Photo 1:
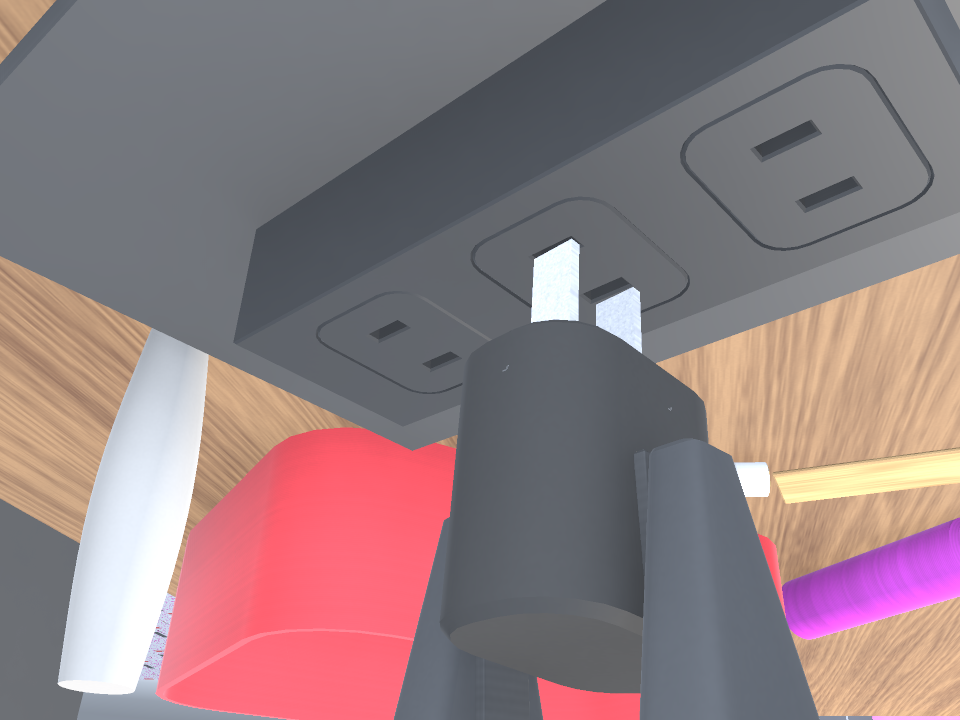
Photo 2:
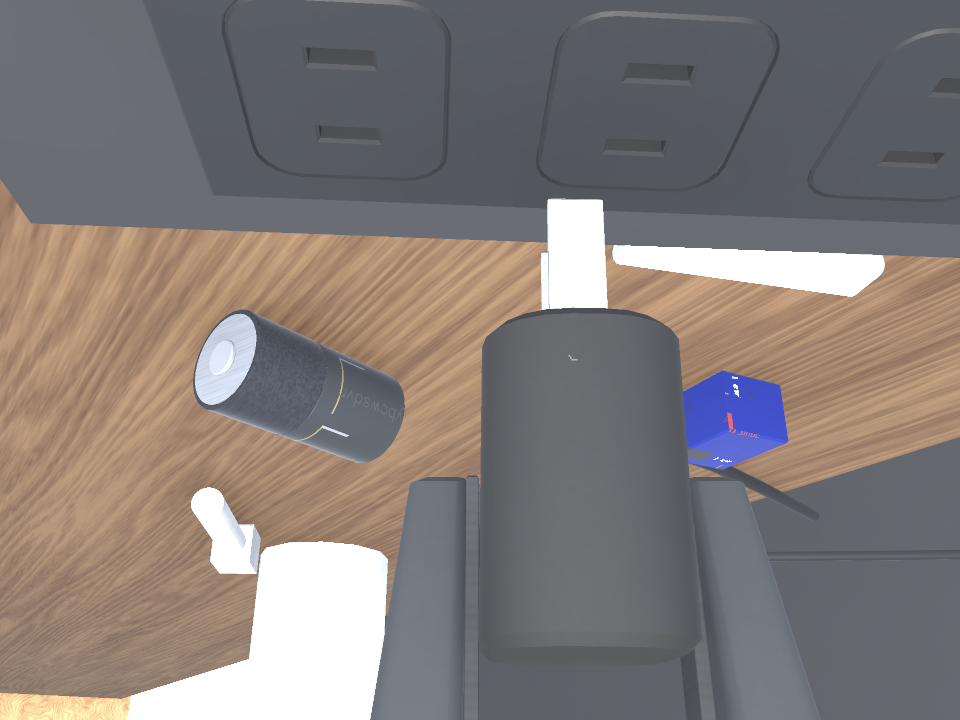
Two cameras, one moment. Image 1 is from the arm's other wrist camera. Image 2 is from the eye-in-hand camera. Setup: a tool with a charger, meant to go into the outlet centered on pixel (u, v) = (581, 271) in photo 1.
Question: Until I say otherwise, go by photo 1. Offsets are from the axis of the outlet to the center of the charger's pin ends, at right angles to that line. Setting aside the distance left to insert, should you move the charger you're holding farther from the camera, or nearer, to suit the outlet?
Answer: Farther
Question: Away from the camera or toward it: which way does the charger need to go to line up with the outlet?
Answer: away
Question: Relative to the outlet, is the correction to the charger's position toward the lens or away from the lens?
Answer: Away from the lens
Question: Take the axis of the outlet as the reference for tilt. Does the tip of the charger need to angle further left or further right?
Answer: Further left
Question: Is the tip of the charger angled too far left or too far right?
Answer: Too far right
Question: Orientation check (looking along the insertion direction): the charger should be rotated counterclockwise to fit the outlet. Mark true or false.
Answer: False
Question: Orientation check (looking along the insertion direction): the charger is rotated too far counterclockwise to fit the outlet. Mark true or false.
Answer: True
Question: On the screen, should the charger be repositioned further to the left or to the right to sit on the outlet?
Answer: It should be repositioned further to the left.
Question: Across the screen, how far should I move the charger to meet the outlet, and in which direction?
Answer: 0.9 mm to the left
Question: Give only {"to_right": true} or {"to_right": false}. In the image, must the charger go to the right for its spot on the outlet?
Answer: {"to_right": false}
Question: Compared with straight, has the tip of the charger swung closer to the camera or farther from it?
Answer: farther
